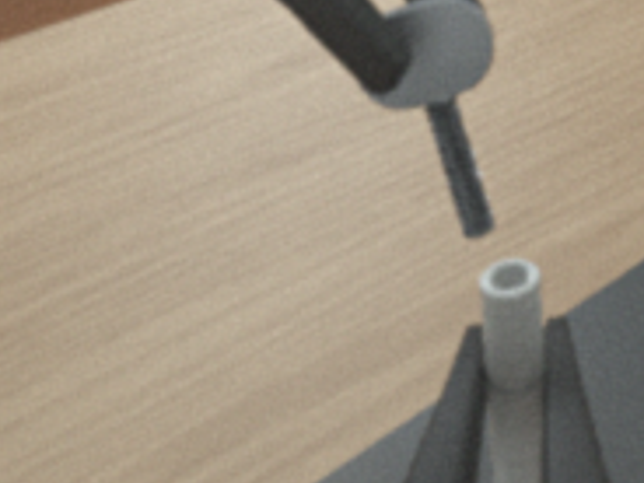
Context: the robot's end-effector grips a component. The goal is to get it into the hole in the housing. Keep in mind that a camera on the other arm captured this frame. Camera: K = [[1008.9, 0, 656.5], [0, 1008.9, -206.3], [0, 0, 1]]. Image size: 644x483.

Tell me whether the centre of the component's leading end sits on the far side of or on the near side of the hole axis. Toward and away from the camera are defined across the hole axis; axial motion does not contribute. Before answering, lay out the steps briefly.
Leading end at (480, 231), hole at (509, 276)
Gap along the axis ≈ 12.3 mm
Pushed straight in, it lands at (485, 306)
Its miss has a component of 26.6 px to the near side
Scale that way ≈ 4.25 px/mm
Offset = 26.6 / 4.25 = 6.3 mm
Final answer: Near side
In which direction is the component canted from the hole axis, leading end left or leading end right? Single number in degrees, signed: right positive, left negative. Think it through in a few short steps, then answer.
Leading end at (480, 231)
30 mm back along its center line: (419, 36)
If it were straight, that would be at (465, 35)
The difference has a component of 47.4 px left
At about 7.26 px/mm, that's 47.4 / 7.26 = 6.5 mm
Its tail end leans asin(6.5 / 30) = 13° that way, so its leading end points right
Final answer: 13
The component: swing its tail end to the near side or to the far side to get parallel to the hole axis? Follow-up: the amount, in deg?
Near side, 8 degrees
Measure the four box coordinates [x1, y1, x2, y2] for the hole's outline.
[490, 263, 529, 288]
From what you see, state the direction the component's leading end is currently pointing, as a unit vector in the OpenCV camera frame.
[0.28, 0.96, 0.07]
